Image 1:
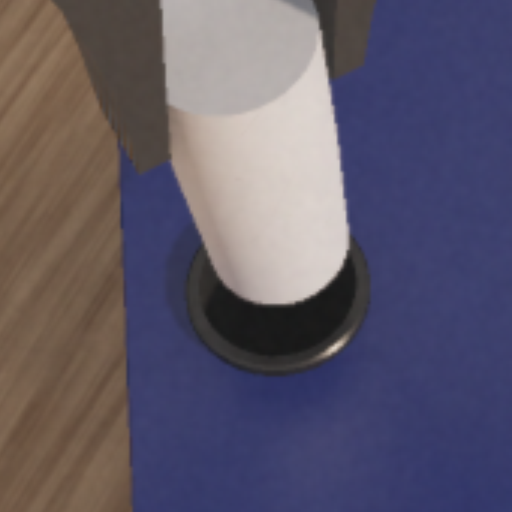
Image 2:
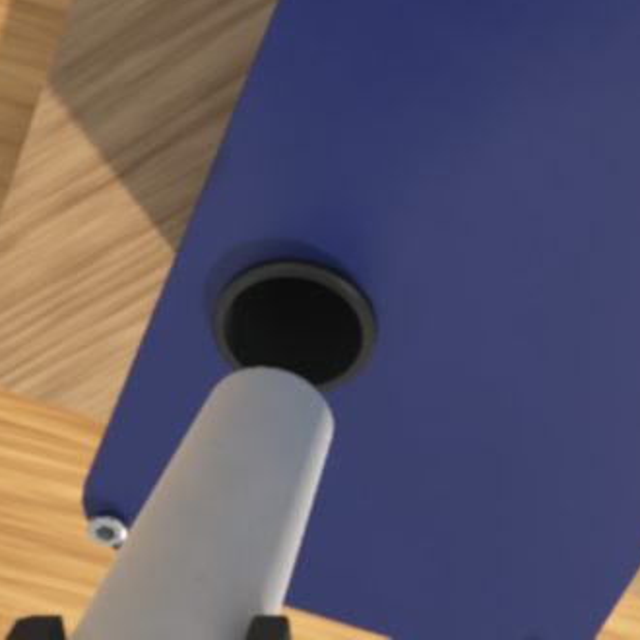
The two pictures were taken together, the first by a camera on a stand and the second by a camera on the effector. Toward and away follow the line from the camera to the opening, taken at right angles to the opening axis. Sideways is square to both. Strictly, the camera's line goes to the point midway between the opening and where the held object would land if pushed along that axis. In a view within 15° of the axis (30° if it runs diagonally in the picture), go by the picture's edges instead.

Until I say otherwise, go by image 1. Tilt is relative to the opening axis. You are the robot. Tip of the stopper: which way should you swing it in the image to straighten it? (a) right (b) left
b
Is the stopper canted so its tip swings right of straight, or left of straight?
Right
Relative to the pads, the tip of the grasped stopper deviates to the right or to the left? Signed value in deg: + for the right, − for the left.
3
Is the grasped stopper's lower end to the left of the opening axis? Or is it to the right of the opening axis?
right
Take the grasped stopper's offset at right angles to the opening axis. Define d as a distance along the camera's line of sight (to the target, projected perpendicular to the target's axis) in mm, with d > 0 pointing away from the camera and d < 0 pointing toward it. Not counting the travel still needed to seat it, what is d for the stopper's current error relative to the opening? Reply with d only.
-1.7
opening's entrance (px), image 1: [277, 284]
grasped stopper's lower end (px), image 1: [279, 241]
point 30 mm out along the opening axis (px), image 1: [262, 155]
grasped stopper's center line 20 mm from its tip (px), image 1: [256, 153]
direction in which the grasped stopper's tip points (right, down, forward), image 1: [0.06, 0.58, 0.82]
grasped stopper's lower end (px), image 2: [269, 419]
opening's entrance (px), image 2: [293, 333]
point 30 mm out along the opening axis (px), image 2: [229, 518]
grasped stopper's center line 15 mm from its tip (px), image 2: [227, 516]
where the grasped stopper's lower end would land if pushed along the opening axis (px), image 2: [295, 344]
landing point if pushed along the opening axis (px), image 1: [285, 296]
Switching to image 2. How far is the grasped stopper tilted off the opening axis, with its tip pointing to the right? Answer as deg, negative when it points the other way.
4
